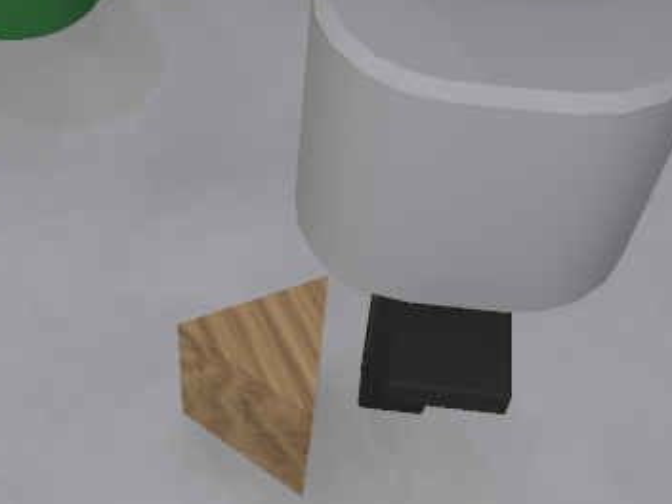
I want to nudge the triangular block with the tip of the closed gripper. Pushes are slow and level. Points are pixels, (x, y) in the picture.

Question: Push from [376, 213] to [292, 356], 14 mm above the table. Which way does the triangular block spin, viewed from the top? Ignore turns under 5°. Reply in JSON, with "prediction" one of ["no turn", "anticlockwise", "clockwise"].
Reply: {"prediction": "clockwise"}
